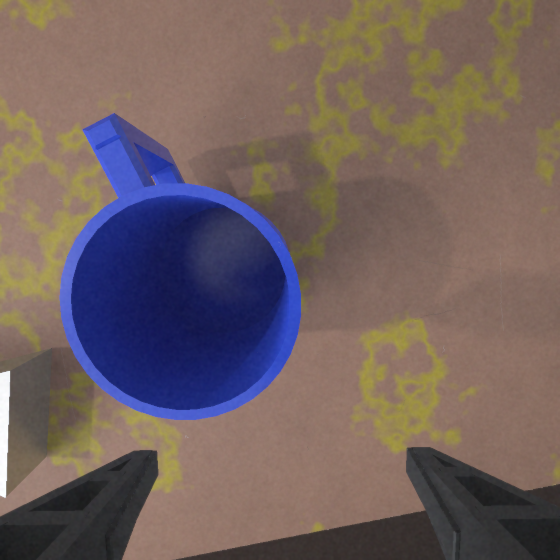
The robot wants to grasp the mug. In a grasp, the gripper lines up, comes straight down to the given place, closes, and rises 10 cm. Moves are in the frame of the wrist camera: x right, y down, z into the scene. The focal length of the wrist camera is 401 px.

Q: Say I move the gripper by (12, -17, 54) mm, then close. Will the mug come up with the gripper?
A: Yes

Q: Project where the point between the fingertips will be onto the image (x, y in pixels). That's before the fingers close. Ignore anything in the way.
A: (312, 351)

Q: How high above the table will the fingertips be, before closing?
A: 74 mm
